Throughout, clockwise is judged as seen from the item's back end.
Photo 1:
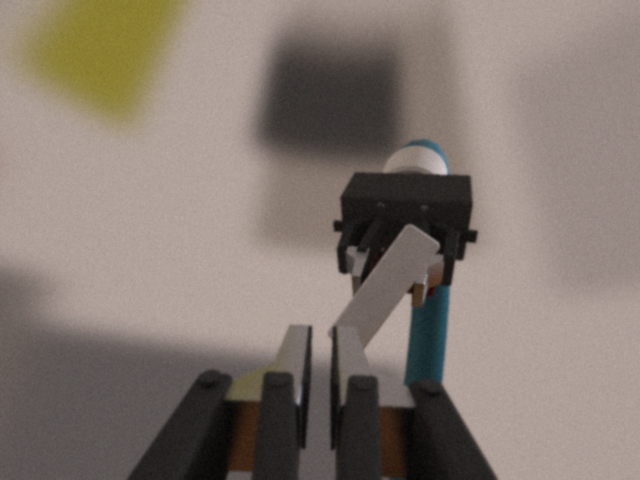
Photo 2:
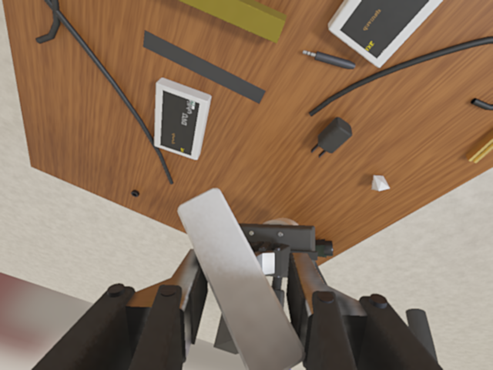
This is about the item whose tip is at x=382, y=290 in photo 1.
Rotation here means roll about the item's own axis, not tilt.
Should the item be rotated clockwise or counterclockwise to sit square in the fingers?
clockwise
